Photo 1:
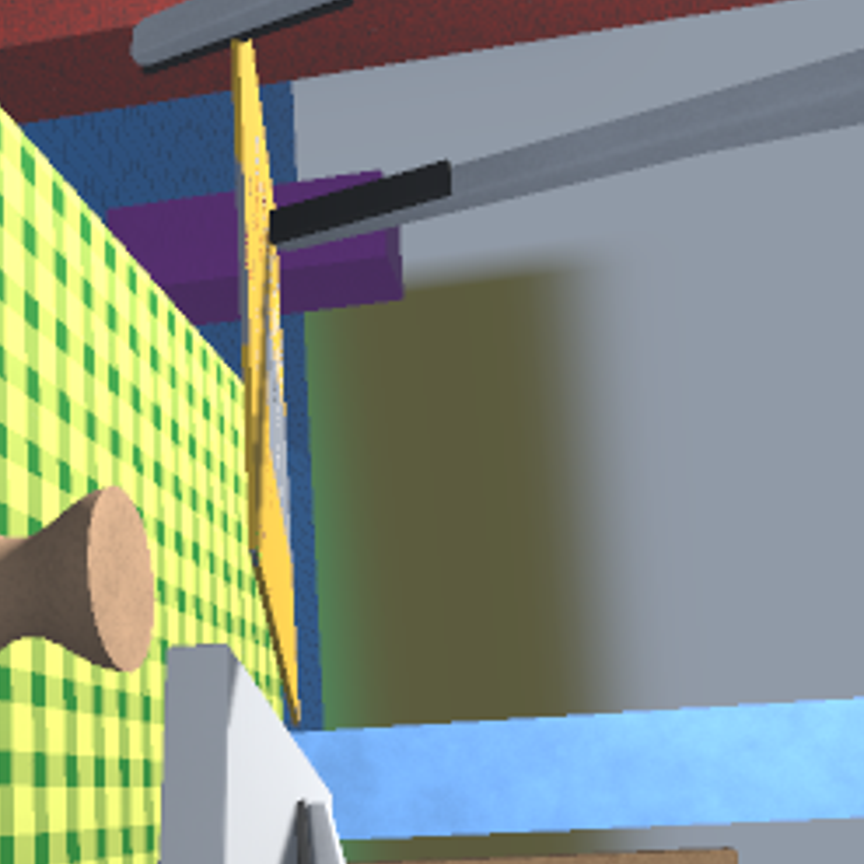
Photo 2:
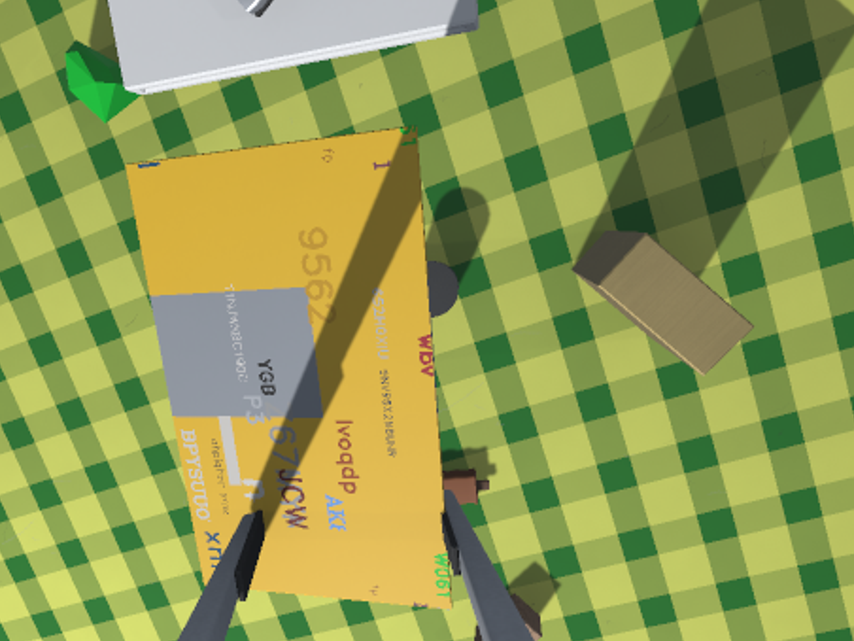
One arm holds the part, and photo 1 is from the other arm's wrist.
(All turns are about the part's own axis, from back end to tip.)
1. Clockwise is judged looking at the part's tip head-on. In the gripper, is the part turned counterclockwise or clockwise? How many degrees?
20° clockwise
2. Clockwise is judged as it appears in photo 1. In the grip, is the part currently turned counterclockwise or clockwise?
clockwise
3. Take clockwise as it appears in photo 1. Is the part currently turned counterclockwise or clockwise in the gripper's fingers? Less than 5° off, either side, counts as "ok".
clockwise
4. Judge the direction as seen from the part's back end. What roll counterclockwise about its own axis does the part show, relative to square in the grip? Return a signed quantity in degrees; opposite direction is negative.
20
